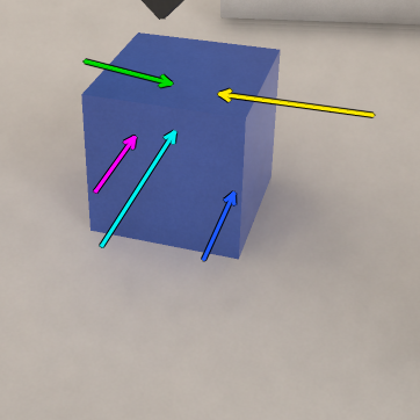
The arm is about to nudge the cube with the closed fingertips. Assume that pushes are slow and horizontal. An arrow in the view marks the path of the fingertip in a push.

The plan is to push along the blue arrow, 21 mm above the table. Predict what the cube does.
It slides, and turns counterclockwise by about 20° (seen from above).
